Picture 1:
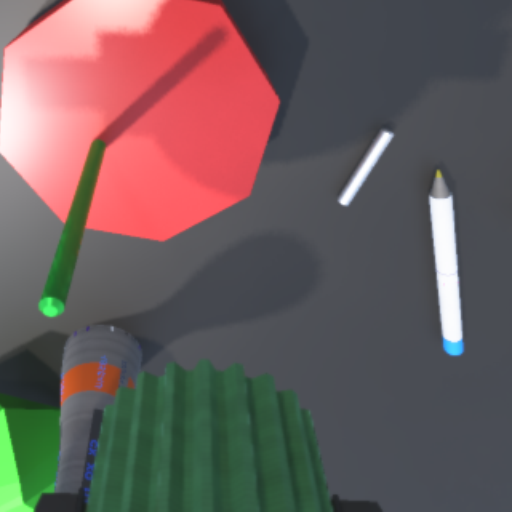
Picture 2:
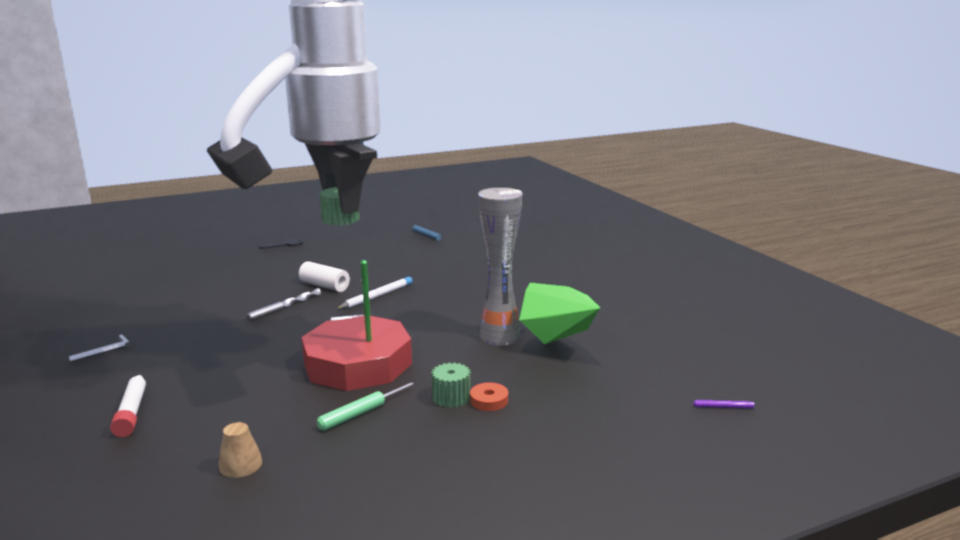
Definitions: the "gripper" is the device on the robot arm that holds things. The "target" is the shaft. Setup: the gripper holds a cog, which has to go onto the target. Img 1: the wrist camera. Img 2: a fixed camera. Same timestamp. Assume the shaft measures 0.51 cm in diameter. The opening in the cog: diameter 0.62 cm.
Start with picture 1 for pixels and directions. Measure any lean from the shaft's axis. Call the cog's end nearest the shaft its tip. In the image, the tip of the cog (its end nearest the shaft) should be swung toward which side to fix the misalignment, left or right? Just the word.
left
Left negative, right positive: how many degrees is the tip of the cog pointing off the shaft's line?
2°
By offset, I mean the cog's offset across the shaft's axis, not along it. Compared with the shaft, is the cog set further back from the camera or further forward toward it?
Further forward
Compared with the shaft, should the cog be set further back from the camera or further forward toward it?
Further back
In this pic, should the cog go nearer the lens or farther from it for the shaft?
Farther
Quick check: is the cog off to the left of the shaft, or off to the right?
It's off to the right.
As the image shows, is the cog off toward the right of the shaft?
Yes
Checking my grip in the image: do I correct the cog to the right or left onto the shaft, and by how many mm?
Left, 27.8 mm
